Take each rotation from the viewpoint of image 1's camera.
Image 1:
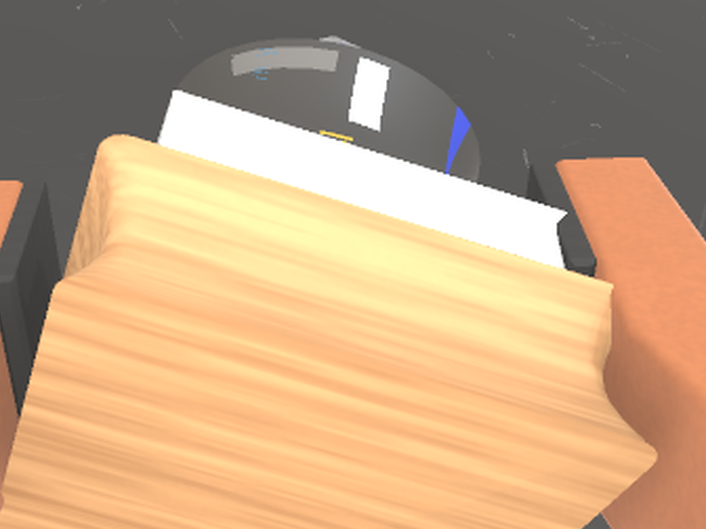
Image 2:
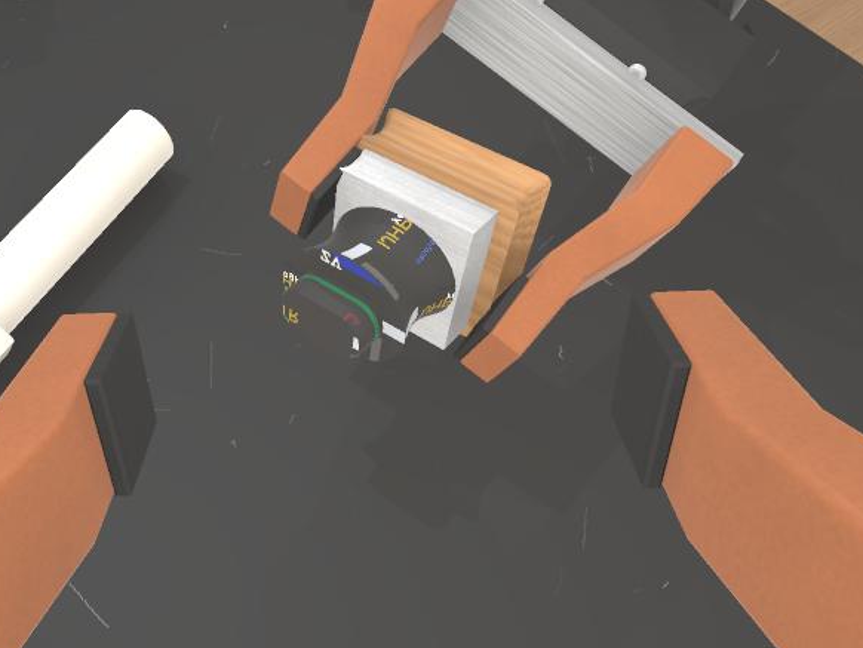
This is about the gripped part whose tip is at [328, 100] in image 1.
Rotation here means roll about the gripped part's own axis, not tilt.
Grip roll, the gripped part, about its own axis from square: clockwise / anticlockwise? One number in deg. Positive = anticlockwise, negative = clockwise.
-20

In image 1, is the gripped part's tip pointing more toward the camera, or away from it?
away
